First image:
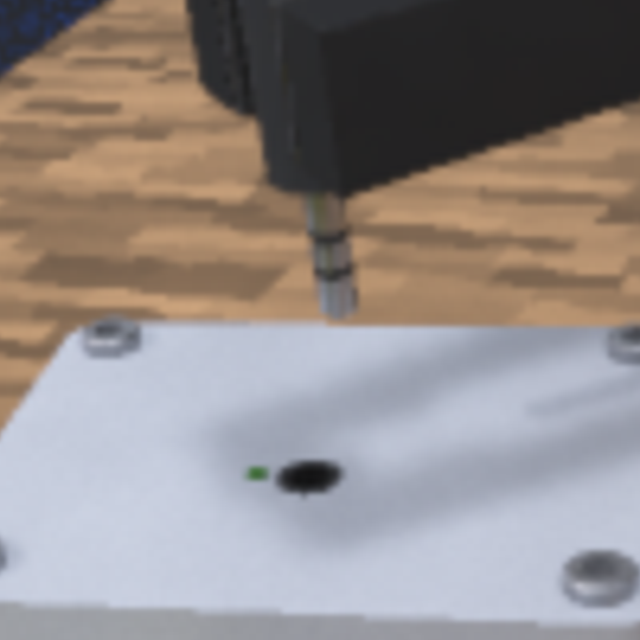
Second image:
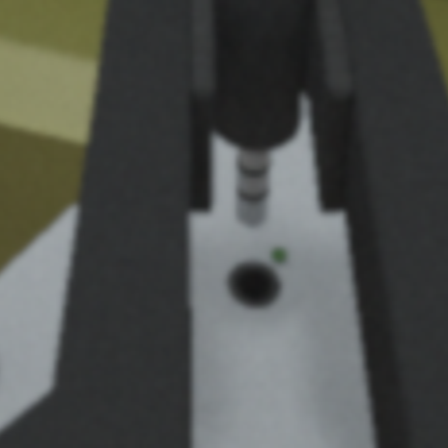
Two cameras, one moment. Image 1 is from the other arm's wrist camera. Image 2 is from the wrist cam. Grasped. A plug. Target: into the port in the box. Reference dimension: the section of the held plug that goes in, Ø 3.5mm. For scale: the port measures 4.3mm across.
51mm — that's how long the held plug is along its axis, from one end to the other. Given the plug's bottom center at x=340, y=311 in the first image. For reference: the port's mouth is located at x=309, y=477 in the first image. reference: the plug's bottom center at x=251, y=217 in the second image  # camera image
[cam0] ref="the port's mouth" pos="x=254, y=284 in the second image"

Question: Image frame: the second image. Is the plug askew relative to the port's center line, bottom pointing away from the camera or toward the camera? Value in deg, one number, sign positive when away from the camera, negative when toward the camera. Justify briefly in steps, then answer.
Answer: Bottom at x=251, y=217
20 mm back along its center line: x=257, y=72
If it were straight, that would be at x=274, y=85
The difference has a component of 10.4 px away from the camera
At about 7.76 px/mm, that's 10.4 / 7.76 = 1.3 mm
Its top leans asin(1.3 / 20) = 4° that way, so its bottom points toward the camera
So: -4
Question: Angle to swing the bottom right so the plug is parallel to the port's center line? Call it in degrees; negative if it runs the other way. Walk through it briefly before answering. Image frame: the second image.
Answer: Bottom at x=251, y=217
20 mm back along its center line: x=257, y=72
If it were straight, that would be at x=274, y=85
The difference has a component of 18.7 px left
At about 10.53 px/mm, that's 18.7 / 10.53 = 1.8 mm
Its top leans asin(1.8 / 20) = 5° that way, so its bottom points right
So: -5
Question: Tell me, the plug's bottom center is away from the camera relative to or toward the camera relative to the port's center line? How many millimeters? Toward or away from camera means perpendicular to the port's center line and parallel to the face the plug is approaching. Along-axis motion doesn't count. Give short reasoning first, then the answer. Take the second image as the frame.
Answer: The second image: bottom at x=251, y=217, port at x=254, y=284
The first image: bottom at x=340, y=311, port at x=309, y=477
Let g be the gap along the axis, d the offset away from the second image's camera, and s the offset to the right in the second image
s ≈ -1.6 mm
In the second image it looks 6.3 mm out along the axis: 0.57 g + 0.82 d + 0.01 s = 6.3
In the first image it looks 14.3 mm out along the axis: 0.87 g - 0.1 d + 0.48 s = 14.3
Solving: g = 16.9 mm, d = -4.0 mm
So: Toward, 4.0 mm
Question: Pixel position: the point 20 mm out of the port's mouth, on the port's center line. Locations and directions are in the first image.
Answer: x=288, y=279
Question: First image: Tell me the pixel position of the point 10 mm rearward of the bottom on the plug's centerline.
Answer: x=325, y=211
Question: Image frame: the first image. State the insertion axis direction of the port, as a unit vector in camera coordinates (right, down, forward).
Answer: [0.08, 0.87, 0.48]
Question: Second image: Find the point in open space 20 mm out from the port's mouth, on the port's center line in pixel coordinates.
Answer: x=275, y=170
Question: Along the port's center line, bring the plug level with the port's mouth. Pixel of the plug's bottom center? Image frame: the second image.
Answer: x=235, y=312
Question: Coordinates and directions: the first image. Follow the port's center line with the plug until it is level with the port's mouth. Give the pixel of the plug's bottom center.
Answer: x=355, y=475
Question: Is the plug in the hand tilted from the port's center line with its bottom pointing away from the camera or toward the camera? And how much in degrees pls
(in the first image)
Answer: Away, 6°
